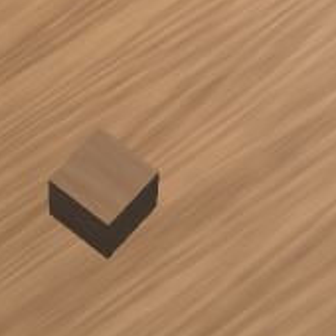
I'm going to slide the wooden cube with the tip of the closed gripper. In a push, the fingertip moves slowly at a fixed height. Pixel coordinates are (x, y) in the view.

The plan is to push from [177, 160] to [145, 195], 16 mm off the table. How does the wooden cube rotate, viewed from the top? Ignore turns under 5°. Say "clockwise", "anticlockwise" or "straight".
clockwise
